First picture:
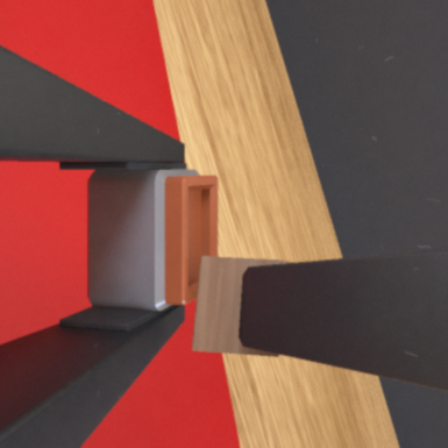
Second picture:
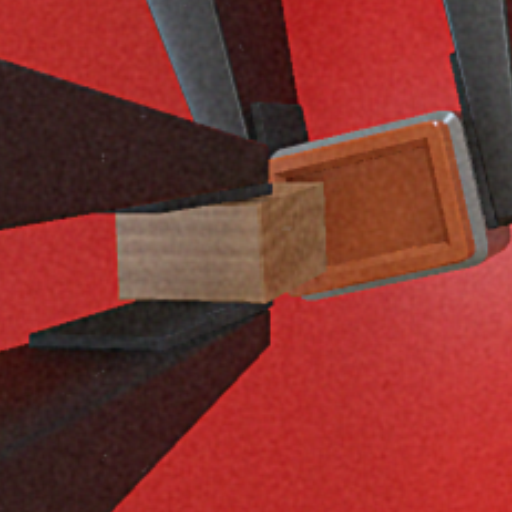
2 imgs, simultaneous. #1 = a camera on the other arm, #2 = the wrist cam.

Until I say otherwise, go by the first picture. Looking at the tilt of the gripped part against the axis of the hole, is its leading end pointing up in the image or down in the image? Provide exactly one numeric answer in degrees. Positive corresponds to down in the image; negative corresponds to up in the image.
-1
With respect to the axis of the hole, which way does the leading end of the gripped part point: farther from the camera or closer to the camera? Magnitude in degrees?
4° closer
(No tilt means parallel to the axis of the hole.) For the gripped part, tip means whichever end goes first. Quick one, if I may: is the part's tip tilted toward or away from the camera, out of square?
Toward
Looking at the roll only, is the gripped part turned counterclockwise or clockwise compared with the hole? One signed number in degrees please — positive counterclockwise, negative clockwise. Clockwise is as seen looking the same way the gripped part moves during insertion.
-12
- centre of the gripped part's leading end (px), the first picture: [204, 301]
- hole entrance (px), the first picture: [202, 235]
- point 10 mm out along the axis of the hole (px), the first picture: [242, 236]
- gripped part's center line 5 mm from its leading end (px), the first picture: [225, 302]
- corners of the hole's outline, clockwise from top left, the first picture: [190, 190], [214, 188], [214, 275], [190, 288]
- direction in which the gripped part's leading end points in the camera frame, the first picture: [-0.99, -0.03, 0.13]
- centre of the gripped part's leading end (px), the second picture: [260, 226]
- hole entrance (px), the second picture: [361, 210]
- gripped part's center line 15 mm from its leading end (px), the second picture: [208, 245]
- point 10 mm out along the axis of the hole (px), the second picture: [334, 217]
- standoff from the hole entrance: 1.0 mm
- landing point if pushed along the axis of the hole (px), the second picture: [263, 225]
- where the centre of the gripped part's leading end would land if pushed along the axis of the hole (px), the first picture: [201, 301]
